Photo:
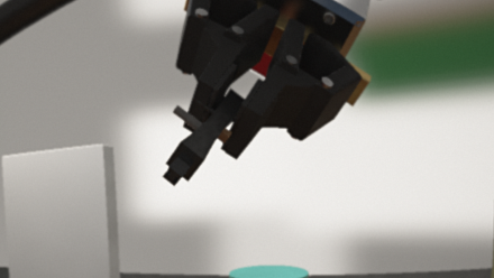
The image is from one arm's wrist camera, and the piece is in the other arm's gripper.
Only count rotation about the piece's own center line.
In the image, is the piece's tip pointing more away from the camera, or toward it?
Toward
